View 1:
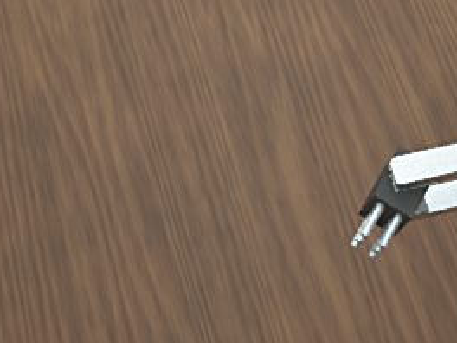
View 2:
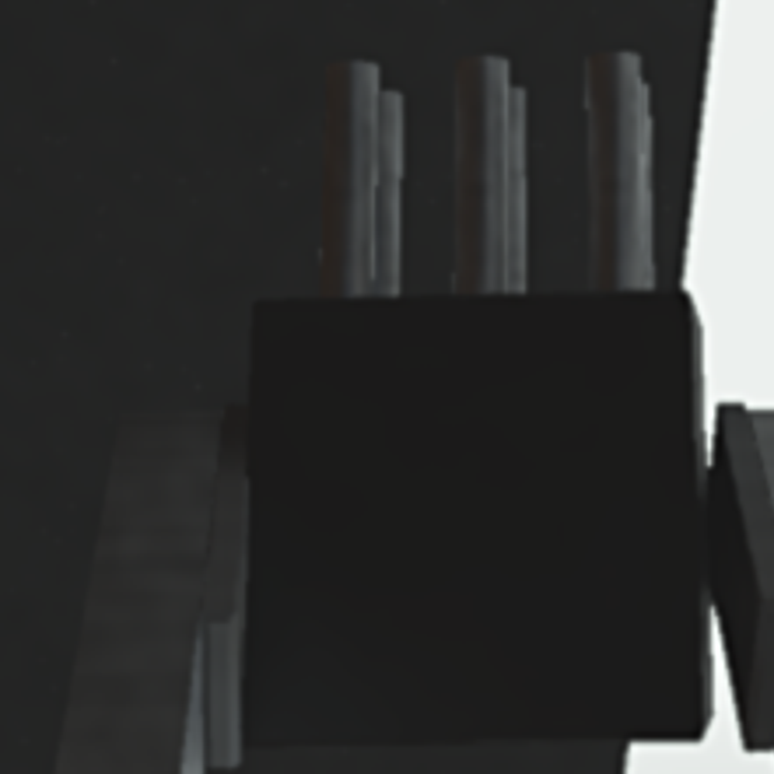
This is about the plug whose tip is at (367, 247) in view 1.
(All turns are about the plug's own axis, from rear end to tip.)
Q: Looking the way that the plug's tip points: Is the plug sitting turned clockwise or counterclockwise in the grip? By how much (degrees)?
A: 12 deg counterclockwise
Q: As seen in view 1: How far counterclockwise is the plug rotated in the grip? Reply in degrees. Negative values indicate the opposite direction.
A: -12
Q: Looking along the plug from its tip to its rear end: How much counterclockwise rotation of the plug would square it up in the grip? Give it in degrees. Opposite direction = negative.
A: 12
